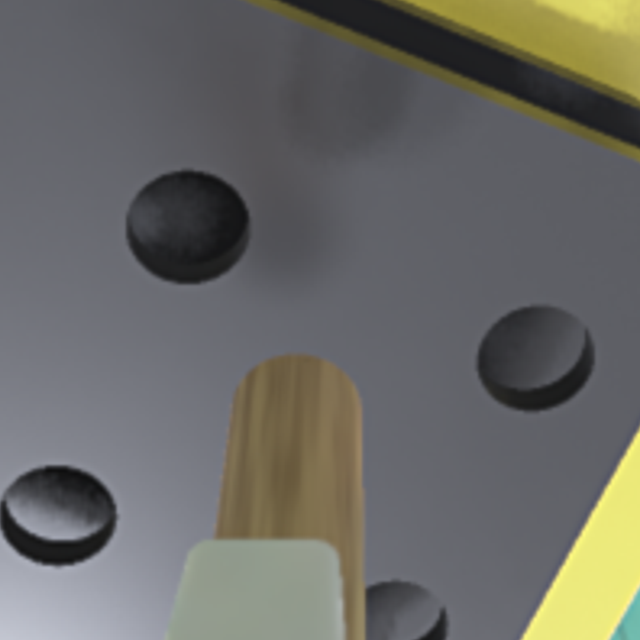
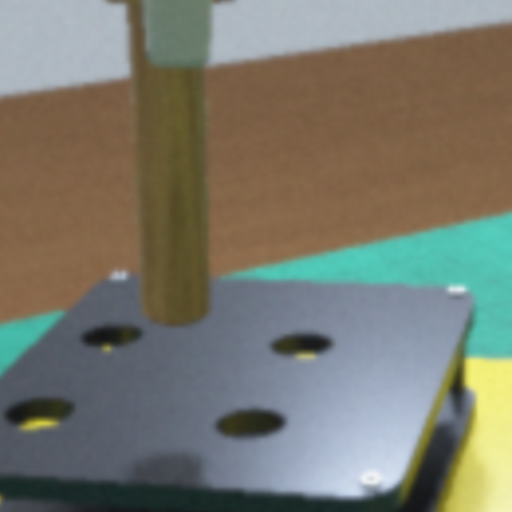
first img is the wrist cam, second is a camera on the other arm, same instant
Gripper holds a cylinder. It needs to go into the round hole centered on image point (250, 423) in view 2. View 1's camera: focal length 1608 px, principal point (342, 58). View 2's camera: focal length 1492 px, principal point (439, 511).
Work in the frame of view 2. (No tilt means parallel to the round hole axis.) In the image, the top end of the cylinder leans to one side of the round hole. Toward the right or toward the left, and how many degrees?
Toward the right, 4.0°

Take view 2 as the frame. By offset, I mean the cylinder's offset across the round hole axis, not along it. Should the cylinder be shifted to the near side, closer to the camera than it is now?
Yes

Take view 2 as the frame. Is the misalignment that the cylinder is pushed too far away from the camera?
Yes

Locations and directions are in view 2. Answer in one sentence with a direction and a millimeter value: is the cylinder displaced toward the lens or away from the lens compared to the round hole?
It is displaced 11.9 mm away from the lens.

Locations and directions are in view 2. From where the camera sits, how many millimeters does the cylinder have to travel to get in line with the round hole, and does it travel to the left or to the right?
13.6 mm, to the right

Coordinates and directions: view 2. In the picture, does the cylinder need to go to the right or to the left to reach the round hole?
It needs to go to the right.
